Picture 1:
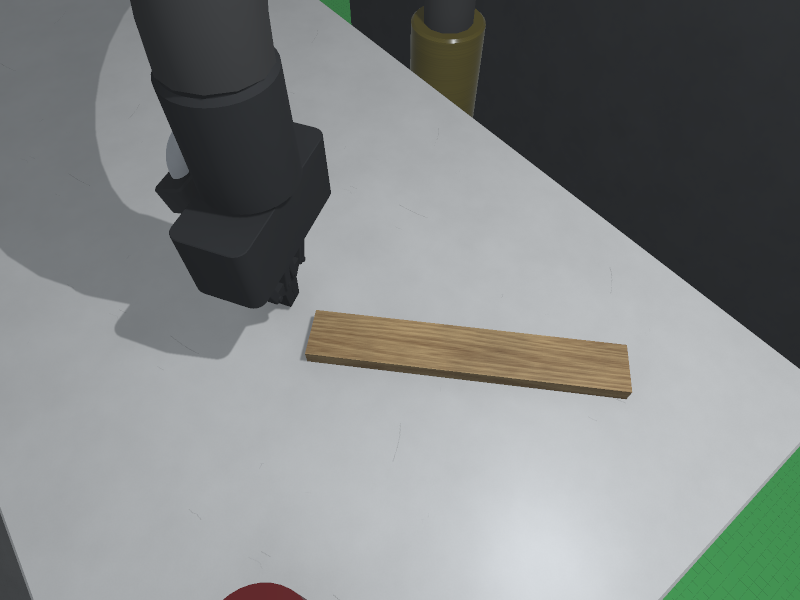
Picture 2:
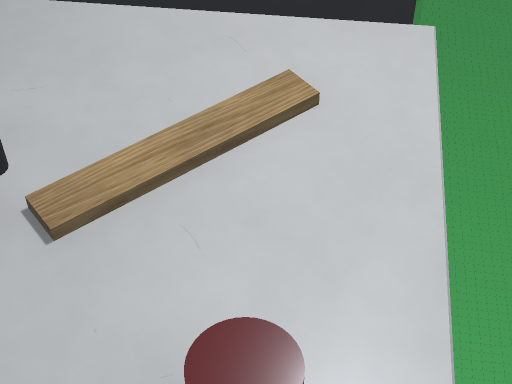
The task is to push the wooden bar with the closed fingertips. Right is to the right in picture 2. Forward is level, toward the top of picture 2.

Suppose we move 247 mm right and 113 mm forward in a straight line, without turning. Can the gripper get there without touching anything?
No.
